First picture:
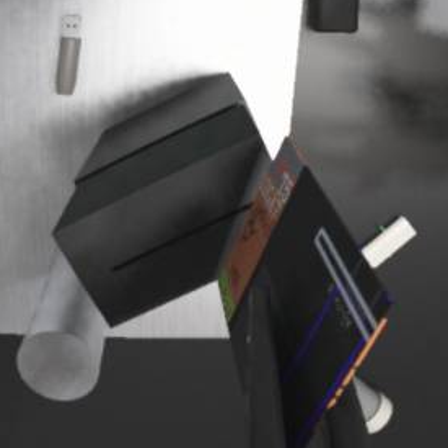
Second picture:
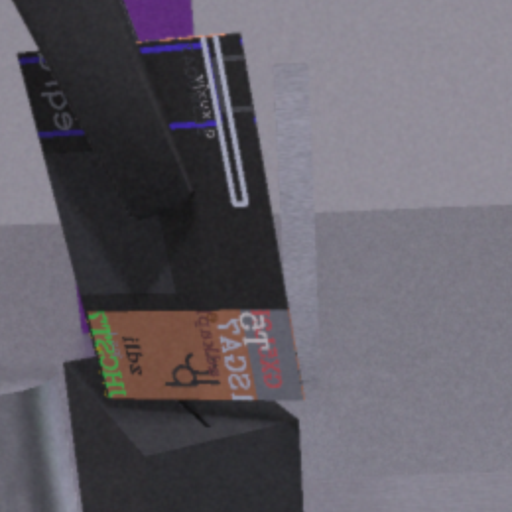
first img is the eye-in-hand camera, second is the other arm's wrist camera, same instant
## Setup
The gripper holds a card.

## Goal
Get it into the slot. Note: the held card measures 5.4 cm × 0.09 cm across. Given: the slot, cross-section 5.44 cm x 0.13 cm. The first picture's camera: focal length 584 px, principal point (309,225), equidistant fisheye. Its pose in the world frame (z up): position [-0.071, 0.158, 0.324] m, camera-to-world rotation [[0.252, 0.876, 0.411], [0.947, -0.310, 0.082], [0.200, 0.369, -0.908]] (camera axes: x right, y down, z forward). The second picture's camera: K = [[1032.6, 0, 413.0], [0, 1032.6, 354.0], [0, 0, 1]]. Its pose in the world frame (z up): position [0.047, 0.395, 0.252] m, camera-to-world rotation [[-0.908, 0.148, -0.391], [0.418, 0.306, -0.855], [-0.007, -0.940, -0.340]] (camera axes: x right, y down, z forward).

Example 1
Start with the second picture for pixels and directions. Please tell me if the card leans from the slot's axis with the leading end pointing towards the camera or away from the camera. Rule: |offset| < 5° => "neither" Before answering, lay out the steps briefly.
Leading end at (203,399)
30 mm back along its center line: (178,286)
If it were straight, that would be at (193,282)
The difference has a component of 1.5 px towards the camera
At about 1.13 px/mm, that's 1.5 / 1.13 = 1.3 mm
Its rear end leans asin(1.3 / 30) = 2° that way, so its leading end points away from the camera
=> neither

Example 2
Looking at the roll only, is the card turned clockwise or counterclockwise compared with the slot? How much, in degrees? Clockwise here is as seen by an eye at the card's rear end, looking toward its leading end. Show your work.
Across its leading end, its midline runs from (112,397) to (299,400)
Matched to the slot, that would run from (168,368) to (243,435)
So it's rolled about 44° counterclockwise
=> 44° counterclockwise

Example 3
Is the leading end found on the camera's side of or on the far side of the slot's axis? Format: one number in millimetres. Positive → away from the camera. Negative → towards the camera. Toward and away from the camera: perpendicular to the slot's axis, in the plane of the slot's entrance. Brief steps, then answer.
The second picture: leading end at (203,399), slot at (172,391)
The first picture: leading end at (250,211), slot at (184,236)
Let g be the gap along the axis, d the offset away from the second picture's camera, and s the offset to the right in the second picture
s ≈ 7.5 mm
In the second picture it looks -2.6 mm out along the axis: 0.93 g + 0.36 d - 0.01 s = -2.6
In the first picture it looks 20.4 mm across the axis (right is positive): -0.99 d - 0.14 s = 20.4
Solving: g = 5.7 mm, d = -21.7 mm
=> -21.7

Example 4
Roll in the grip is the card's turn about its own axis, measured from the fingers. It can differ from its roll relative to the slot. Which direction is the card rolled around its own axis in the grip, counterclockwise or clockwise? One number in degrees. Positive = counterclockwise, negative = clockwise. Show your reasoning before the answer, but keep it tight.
Across its leading end, its midline runs from (112,397) to (299,400)
Square in the fingers, that would run from (98,419) to (304,379)
So it's rolled about 27° clockwise
=> -27

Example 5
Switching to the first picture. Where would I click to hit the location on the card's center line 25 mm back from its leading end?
(265,253)

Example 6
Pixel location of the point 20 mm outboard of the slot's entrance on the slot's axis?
(185,263)

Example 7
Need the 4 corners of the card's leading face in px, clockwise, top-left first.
(283,138), (285,139), (221,278), (218,278)

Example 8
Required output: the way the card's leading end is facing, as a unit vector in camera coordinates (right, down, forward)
[-0.25, -0.47, 0.85]

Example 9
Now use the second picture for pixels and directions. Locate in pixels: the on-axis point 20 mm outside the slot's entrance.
(165,320)

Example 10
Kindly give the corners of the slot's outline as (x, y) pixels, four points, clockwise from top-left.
(139,363), (143,362), (210,424), (205,425)

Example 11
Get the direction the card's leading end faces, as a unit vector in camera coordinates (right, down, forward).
[0.11, 0.91, 0.40]

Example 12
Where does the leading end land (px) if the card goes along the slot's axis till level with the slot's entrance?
(204,419)

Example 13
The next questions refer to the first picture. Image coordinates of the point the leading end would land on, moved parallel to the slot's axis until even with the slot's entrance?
(248,205)

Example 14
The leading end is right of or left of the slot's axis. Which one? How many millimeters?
21.7 mm right

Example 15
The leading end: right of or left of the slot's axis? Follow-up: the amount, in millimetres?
21.7 mm right
